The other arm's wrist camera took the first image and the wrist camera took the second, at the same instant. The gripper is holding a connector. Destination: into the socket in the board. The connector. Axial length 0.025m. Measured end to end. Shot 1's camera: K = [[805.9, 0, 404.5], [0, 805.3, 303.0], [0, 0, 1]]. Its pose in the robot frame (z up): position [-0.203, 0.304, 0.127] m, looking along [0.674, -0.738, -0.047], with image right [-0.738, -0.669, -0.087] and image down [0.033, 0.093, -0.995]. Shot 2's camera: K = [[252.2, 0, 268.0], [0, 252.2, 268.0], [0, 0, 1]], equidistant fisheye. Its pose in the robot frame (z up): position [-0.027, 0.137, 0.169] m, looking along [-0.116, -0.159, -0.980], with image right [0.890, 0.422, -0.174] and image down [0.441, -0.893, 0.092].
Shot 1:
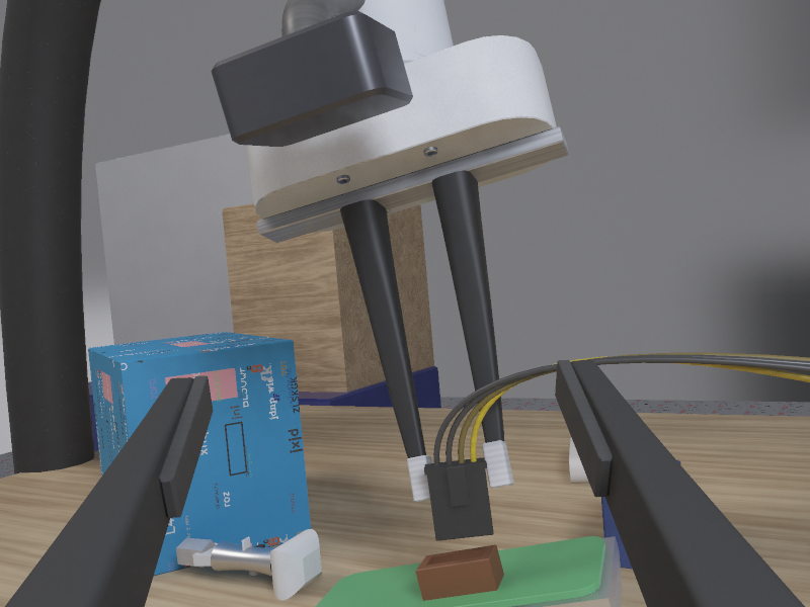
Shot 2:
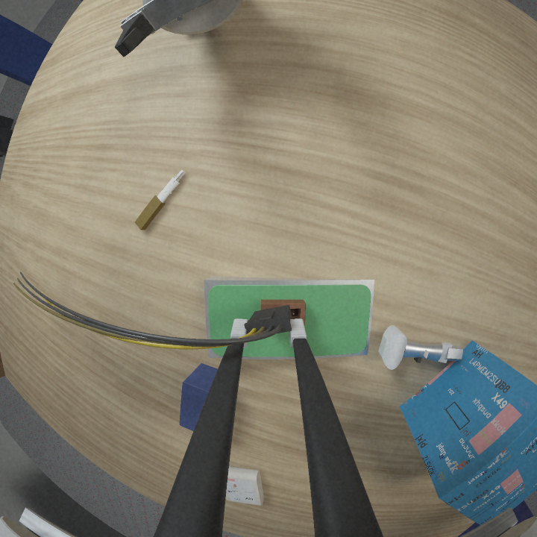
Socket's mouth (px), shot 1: (456, 557)
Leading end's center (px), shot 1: (464, 535)
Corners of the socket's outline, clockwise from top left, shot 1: (431, 557), (486, 548), (482, 556), (425, 565)
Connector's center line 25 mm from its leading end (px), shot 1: (455, 463)
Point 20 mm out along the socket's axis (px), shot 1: (441, 501)
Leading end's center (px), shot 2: (273, 313)
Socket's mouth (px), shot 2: (283, 314)
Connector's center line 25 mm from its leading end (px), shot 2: (267, 327)
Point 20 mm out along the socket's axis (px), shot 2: (285, 325)
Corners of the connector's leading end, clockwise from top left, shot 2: (255, 311), (289, 304), (291, 315), (257, 322)
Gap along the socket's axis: 8.0 mm
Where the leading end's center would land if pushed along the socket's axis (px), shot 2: (273, 309)
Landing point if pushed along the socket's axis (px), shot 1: (470, 557)

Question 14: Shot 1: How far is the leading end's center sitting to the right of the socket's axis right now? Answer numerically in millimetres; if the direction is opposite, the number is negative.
4.9

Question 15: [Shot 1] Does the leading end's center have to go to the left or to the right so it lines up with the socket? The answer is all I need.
Left

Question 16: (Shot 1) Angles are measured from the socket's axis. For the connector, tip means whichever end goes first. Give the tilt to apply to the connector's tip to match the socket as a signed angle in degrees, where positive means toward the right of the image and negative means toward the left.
+7°

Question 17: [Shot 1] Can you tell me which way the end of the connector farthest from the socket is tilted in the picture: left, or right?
Right

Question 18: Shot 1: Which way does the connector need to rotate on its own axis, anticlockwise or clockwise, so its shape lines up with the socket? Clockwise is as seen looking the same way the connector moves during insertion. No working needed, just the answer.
Clockwise

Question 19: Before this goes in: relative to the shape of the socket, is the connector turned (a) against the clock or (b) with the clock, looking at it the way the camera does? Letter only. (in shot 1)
a

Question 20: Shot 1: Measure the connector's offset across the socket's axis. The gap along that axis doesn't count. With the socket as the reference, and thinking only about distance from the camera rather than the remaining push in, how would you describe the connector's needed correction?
Further from the camera

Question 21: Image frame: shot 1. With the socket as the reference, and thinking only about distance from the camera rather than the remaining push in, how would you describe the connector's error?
Closer to the camera than the target

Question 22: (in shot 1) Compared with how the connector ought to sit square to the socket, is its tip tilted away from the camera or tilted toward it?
Away from the camera

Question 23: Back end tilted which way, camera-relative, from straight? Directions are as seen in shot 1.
Toward the camera.

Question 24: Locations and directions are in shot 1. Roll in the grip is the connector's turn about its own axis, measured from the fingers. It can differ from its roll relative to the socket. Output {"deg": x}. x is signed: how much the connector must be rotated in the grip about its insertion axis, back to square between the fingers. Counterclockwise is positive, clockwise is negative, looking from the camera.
{"deg": -13}

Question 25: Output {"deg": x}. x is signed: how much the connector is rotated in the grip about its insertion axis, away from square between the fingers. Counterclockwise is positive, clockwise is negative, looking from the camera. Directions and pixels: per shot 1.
{"deg": 13}
